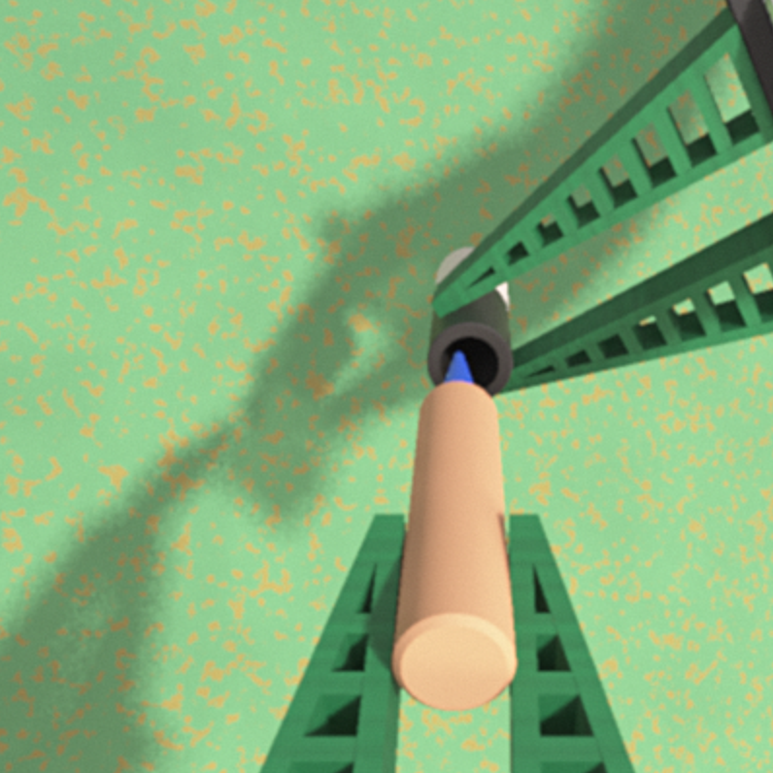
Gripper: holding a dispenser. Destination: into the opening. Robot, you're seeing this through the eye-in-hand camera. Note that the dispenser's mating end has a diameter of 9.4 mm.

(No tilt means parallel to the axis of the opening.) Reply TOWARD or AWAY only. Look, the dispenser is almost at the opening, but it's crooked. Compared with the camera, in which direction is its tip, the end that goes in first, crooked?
AWAY
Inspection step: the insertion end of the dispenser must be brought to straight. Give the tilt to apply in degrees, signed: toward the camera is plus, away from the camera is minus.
2°
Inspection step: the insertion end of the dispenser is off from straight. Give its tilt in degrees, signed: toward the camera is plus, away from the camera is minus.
-2°
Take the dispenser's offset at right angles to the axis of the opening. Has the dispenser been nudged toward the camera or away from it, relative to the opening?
Toward it
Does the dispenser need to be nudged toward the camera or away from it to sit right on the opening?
Away from it
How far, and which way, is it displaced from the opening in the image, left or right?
3 mm left
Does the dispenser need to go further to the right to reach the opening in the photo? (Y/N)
Y
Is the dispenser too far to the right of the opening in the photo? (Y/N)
N
